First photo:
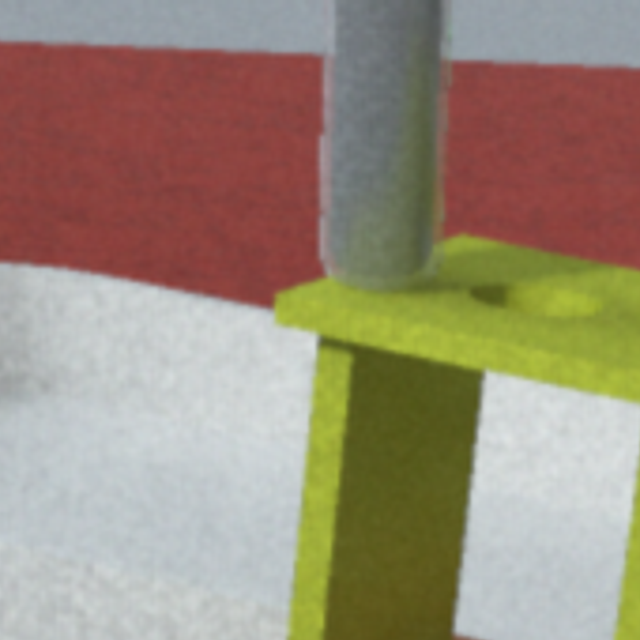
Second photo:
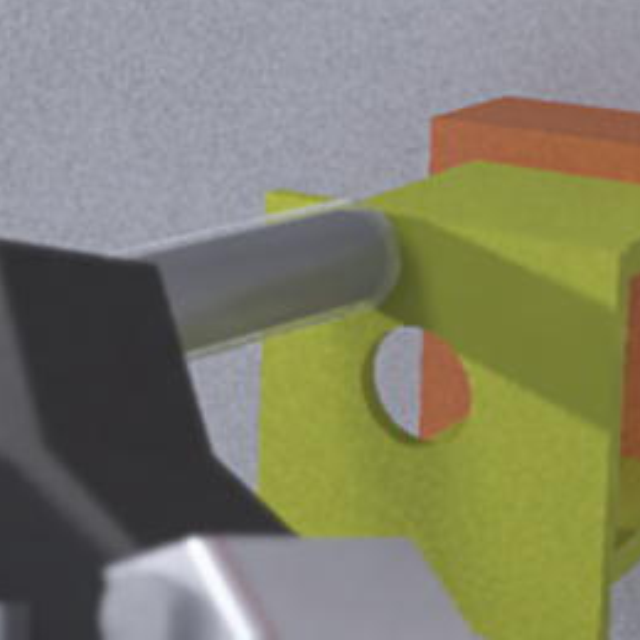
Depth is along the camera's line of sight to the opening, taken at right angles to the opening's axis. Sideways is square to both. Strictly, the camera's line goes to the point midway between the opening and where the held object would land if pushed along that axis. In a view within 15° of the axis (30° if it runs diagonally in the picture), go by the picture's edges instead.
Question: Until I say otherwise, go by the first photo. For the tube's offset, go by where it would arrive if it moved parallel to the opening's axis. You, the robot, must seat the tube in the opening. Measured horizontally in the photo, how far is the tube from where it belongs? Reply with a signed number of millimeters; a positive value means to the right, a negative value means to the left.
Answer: -12 mm
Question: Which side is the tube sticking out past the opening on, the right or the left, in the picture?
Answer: left
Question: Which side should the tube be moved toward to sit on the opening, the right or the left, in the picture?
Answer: right
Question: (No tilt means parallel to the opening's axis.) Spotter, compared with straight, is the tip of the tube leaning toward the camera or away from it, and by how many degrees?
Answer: Away from the camera, 11°
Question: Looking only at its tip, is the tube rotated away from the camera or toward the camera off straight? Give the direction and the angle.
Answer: Away from the camera, 11°
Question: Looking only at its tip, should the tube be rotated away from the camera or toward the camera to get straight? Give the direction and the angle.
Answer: Toward the camera, 11°
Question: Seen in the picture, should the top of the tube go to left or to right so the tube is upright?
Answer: right
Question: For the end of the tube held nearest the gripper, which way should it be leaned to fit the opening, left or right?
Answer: right
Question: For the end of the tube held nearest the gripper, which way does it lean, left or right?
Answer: left
